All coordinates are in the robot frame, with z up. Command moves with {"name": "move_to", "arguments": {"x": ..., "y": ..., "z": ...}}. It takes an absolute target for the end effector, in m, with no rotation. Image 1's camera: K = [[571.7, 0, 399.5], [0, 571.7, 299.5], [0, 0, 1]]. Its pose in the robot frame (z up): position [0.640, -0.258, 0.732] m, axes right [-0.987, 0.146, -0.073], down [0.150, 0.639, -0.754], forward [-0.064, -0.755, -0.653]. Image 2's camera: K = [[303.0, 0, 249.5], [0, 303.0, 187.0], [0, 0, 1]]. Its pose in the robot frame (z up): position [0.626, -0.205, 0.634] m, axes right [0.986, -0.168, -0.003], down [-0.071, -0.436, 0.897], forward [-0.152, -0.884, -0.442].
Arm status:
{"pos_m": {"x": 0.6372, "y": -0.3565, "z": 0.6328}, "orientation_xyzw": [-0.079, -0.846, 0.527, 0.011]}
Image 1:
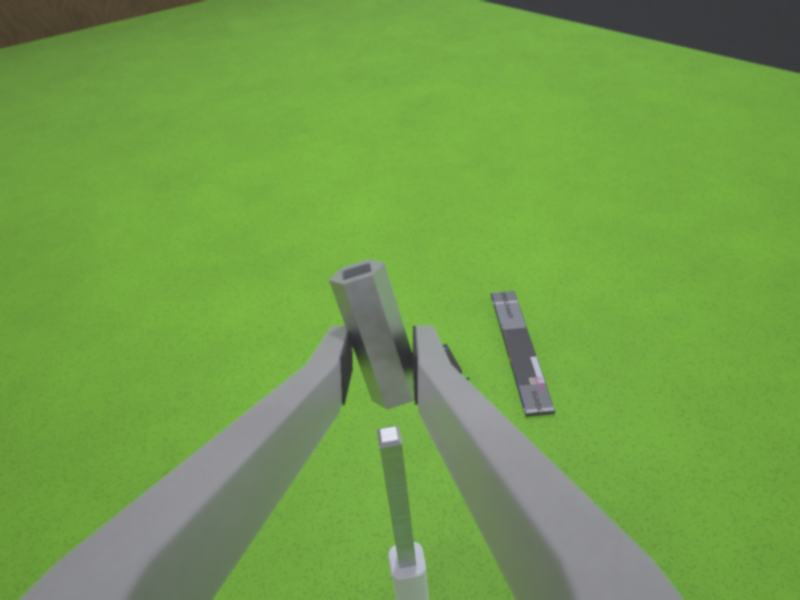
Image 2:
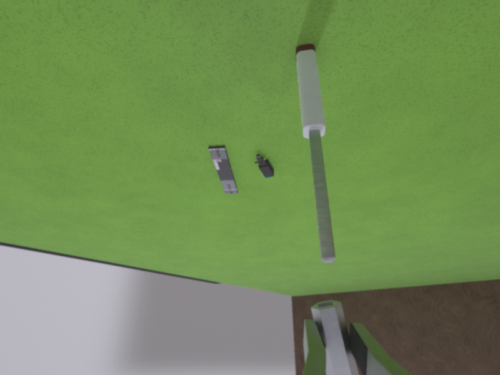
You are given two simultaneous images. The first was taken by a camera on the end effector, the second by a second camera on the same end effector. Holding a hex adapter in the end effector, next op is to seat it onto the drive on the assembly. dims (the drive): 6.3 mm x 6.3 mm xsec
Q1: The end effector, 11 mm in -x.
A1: {"name": "move_to", "arguments": {"x": 0.6262, "y": -0.3565, "z": 0.6328}}
